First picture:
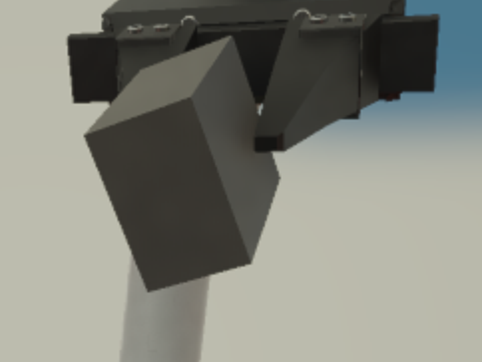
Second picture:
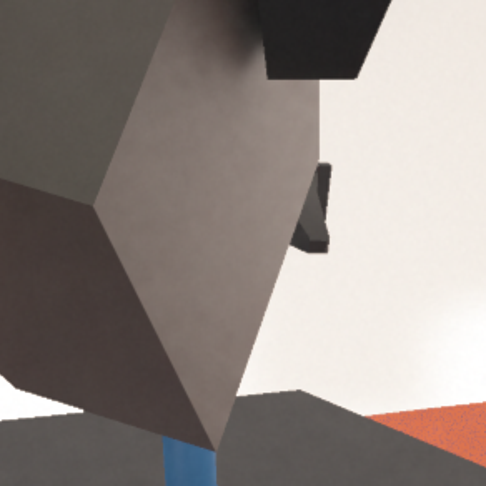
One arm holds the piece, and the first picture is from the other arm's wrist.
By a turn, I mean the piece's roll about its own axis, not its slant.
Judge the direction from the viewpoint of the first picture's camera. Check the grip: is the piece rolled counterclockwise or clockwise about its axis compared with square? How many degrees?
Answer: 17.8° counterclockwise
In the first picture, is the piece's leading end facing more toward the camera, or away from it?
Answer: toward
